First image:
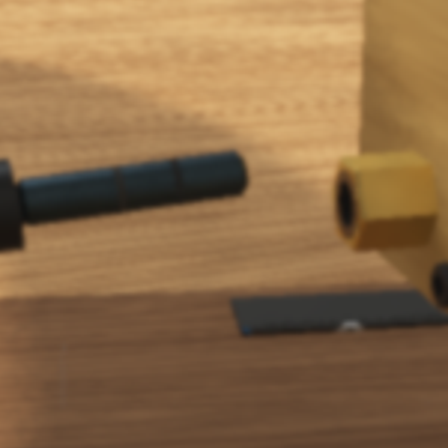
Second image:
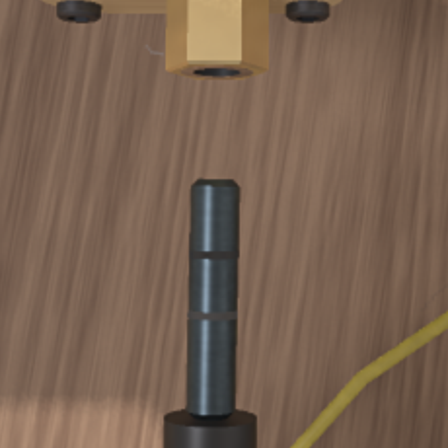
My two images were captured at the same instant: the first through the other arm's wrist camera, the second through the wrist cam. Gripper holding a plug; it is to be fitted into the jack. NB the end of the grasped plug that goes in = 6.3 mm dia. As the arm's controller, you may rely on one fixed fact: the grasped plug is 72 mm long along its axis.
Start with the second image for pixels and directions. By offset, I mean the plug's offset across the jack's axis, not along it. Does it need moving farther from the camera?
Yes.

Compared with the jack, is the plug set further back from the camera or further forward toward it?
Further forward

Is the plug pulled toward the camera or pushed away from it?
pulled

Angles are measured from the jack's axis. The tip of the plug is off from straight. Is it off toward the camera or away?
toward

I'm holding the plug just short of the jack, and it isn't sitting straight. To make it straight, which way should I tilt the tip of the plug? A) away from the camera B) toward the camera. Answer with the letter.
A
